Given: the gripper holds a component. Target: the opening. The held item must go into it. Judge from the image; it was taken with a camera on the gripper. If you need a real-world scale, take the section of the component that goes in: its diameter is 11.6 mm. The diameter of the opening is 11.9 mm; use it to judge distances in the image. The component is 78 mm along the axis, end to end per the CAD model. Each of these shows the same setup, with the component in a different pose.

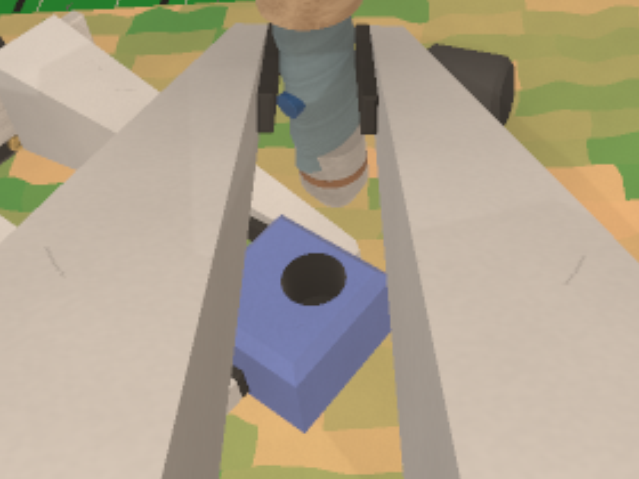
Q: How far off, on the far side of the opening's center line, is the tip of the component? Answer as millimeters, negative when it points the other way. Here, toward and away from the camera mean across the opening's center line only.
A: 3
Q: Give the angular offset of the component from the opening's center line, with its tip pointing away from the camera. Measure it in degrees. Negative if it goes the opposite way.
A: 5
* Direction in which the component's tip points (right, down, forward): [0.10, 0.74, 0.66]

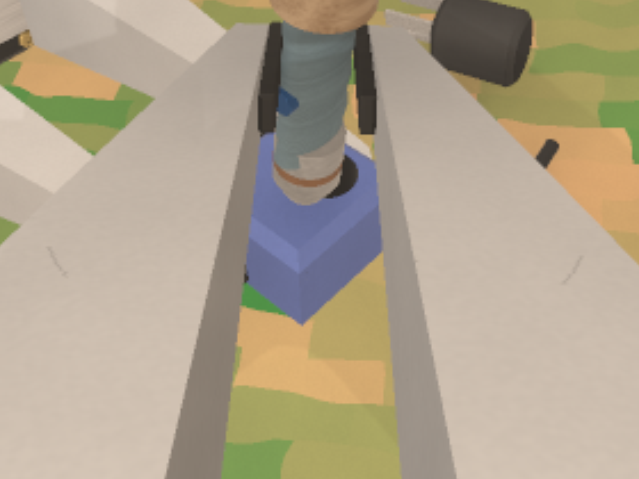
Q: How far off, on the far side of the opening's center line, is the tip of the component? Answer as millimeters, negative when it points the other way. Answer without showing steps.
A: -4
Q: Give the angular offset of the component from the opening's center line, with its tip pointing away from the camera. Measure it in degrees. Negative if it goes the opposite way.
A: 6
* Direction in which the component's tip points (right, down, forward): [-0.07, 0.73, 0.68]

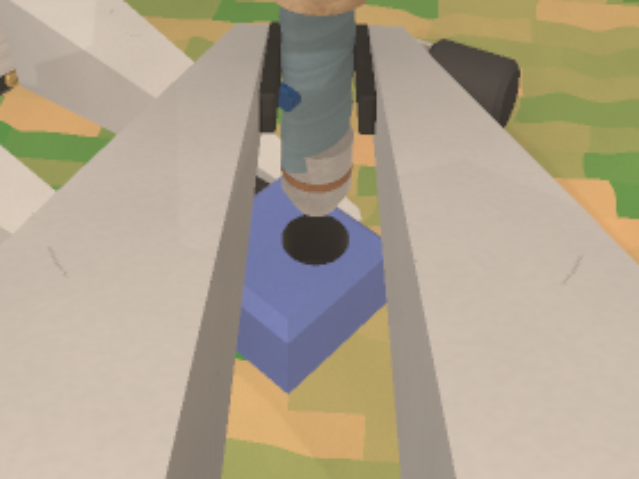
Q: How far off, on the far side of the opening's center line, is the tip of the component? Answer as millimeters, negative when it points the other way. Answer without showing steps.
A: 0
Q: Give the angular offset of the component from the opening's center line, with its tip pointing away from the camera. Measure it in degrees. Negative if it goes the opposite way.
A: 0
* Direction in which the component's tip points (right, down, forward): [-0.01, 0.81, 0.59]

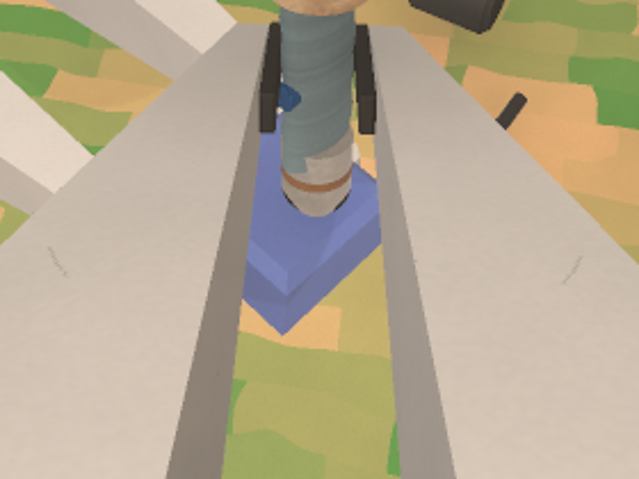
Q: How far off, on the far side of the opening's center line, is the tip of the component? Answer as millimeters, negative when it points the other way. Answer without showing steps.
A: -4
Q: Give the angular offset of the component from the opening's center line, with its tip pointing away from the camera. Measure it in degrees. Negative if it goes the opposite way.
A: -10
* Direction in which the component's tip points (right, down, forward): [-0.01, 0.81, 0.59]

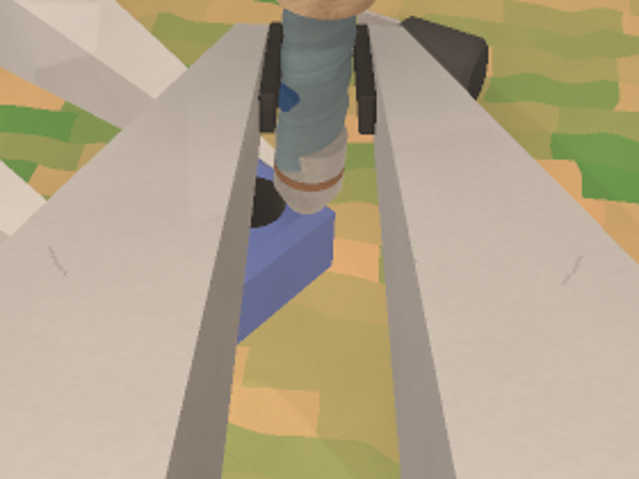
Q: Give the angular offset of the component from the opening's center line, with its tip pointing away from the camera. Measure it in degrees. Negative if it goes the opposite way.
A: 1
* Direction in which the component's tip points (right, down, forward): [-0.06, 0.79, 0.61]

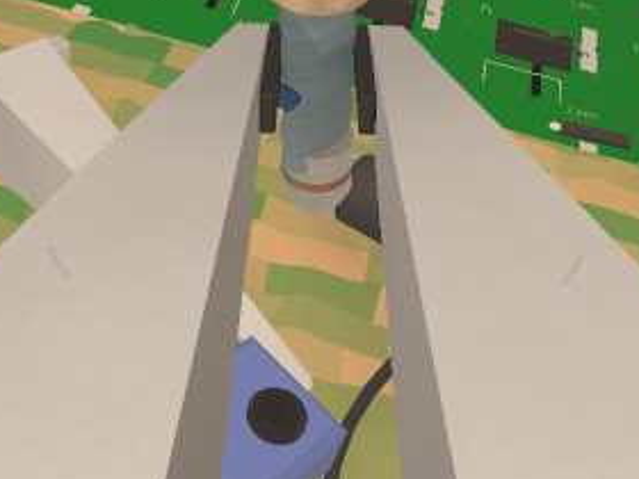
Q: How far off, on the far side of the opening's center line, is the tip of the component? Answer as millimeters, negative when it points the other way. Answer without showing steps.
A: 9
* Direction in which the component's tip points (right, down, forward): [-0.01, 0.81, 0.59]

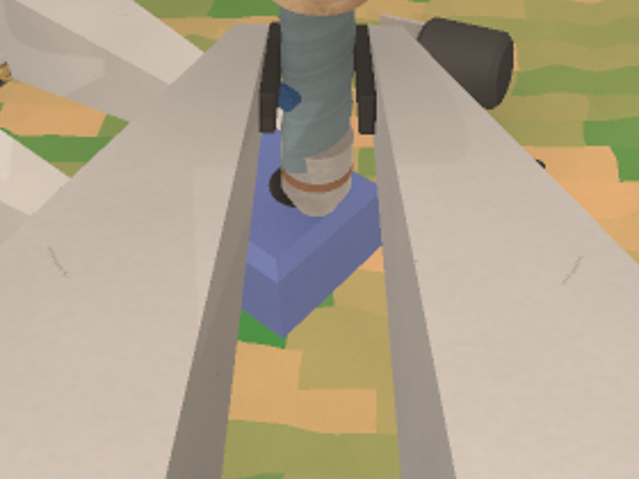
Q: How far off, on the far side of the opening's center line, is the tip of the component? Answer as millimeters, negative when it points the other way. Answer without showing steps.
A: -6
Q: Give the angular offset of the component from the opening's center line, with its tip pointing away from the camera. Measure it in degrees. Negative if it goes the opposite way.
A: 2
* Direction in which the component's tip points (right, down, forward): [-0.01, 0.81, 0.59]

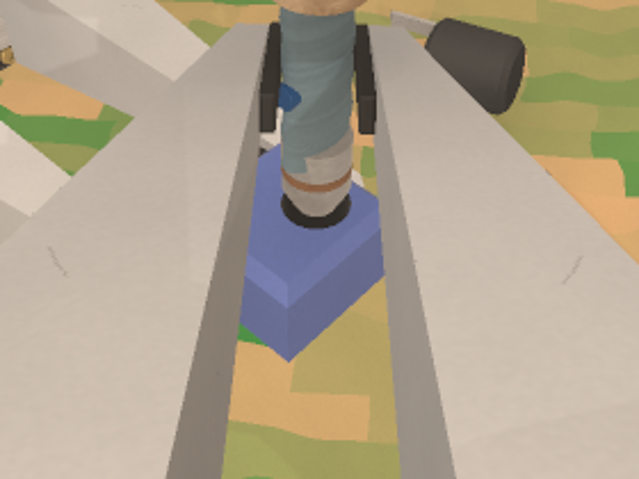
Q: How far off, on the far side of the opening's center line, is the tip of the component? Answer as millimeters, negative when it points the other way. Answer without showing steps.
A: 0
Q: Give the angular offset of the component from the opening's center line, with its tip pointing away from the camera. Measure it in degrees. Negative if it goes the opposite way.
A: 0
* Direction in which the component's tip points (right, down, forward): [-0.01, 0.81, 0.59]
